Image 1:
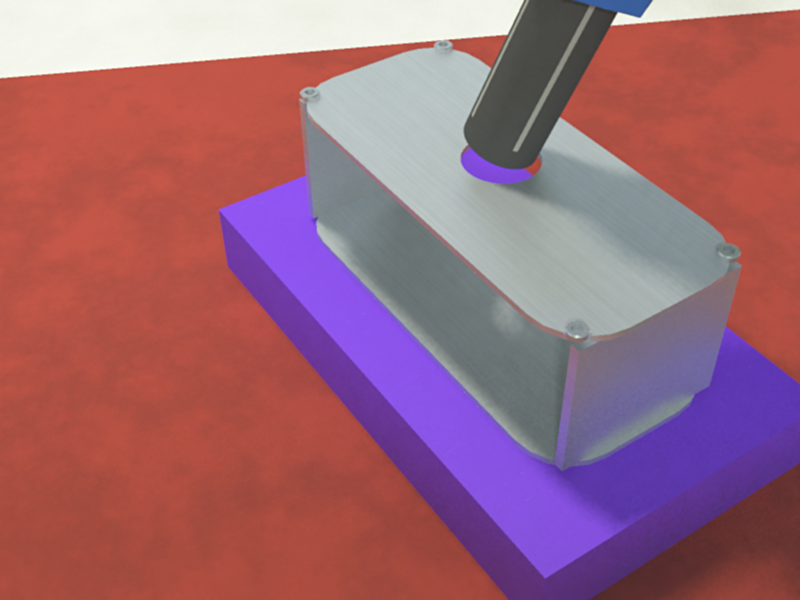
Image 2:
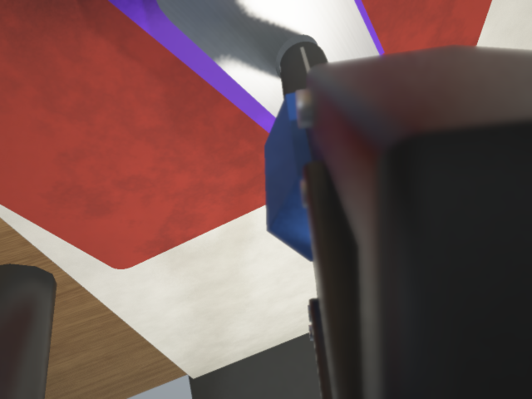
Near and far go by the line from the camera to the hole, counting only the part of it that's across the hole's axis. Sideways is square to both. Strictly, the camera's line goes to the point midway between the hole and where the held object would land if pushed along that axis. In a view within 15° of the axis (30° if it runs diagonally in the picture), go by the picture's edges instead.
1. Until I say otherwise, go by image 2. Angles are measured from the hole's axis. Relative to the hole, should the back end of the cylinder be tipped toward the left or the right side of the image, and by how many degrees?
Toward the right side, 11 degrees
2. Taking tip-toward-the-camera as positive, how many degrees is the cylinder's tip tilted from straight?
-16 degrees
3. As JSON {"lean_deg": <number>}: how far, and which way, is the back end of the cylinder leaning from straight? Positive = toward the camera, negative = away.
{"lean_deg": 16}
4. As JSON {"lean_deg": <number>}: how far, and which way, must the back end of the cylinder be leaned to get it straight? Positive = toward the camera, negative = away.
{"lean_deg": -16}
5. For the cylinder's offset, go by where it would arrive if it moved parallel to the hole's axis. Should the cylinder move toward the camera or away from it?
toward
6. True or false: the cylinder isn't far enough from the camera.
False
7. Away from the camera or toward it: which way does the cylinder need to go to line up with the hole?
toward
